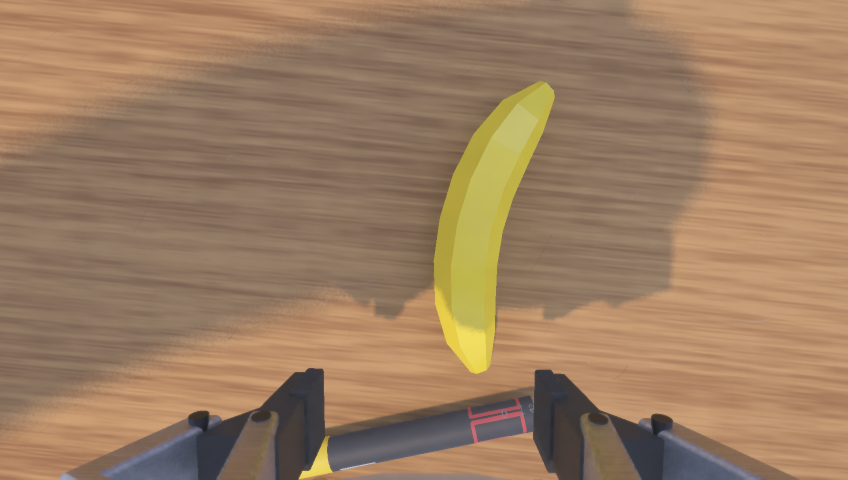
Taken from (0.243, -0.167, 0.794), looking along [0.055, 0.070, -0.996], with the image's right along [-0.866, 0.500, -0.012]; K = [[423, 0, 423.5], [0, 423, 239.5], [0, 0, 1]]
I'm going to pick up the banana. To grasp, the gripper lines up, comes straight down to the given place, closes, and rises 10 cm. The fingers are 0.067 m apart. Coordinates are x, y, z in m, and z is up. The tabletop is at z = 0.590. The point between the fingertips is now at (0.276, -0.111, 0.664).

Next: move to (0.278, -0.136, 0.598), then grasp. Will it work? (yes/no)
no

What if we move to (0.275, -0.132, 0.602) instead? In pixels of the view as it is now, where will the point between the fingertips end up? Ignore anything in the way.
(408, 302)

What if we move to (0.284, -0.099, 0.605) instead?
(427, 373)

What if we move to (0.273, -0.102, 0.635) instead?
(445, 384)

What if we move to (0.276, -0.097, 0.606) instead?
(444, 370)

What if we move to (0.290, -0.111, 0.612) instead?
(400, 364)

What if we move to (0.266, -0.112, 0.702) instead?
(461, 459)

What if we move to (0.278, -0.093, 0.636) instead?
(447, 410)

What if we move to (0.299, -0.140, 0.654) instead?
(328, 350)
